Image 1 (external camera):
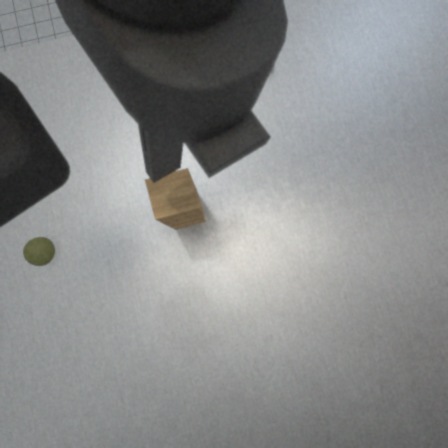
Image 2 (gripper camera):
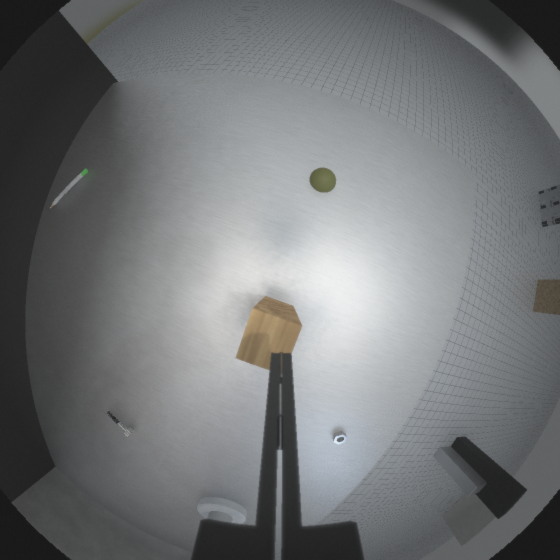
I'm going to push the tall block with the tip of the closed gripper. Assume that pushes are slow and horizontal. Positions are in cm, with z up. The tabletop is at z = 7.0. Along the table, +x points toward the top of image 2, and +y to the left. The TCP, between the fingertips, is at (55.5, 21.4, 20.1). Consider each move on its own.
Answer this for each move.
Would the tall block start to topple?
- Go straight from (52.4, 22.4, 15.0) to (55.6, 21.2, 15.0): Yes.
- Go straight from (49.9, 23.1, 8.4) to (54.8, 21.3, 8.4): No.
